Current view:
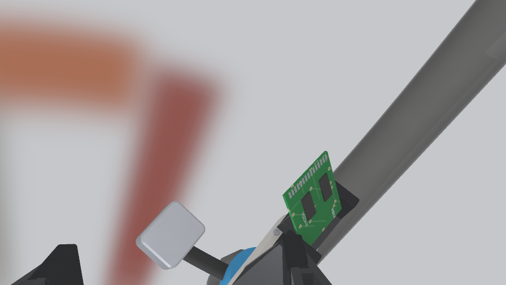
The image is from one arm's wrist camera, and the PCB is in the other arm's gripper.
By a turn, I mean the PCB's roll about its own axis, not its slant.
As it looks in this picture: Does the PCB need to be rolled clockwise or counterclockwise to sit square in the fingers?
counterclockwise

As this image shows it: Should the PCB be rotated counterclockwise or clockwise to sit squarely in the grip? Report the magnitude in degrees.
5° counterclockwise
